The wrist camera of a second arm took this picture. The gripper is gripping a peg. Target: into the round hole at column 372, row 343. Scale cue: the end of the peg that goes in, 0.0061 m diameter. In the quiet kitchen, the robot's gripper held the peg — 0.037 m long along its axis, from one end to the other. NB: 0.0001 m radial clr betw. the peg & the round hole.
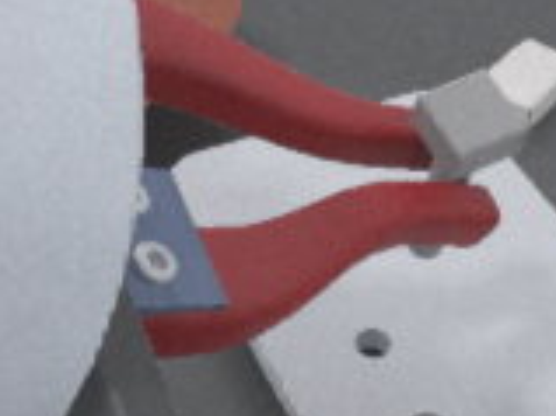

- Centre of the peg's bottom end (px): [425, 242]
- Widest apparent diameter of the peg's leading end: 38 px
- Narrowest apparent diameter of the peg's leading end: 32 px
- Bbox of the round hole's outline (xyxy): [354, 328, 391, 357]
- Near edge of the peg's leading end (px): [422, 259]
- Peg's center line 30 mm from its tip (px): [462, 140]
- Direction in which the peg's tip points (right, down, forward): [-0.10, 0.47, 0.88]
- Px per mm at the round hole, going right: 6.0
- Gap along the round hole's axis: 19 mm
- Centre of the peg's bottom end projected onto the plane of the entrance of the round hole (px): [413, 318]
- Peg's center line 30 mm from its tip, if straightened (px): [447, 96]
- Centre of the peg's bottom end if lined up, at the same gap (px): [381, 267]
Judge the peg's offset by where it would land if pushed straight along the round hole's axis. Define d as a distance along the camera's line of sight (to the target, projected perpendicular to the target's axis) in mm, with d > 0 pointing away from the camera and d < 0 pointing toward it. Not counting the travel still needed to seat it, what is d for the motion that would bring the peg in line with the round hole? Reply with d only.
-7
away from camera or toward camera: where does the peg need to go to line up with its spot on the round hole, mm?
toward camera, 7 mm
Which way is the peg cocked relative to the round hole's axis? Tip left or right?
Left
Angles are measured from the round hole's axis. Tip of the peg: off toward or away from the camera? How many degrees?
Away, 15°
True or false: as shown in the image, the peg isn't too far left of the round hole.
True
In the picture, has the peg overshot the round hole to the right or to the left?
It has overshot to the right.
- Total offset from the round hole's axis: 9 mm
